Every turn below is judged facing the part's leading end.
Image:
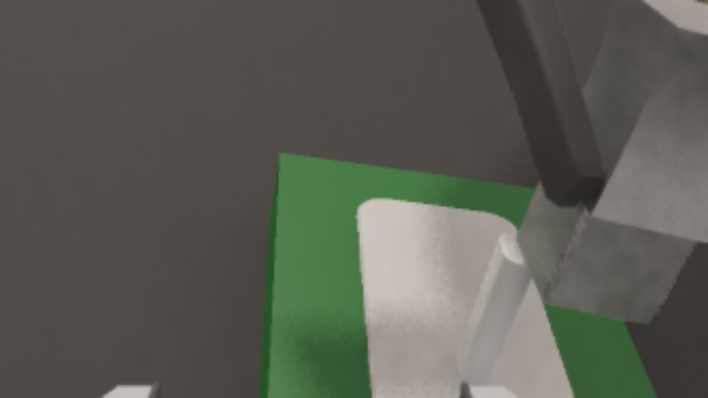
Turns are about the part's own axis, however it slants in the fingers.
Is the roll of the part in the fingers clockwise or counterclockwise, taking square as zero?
counterclockwise
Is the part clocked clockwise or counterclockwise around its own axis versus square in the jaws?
counterclockwise
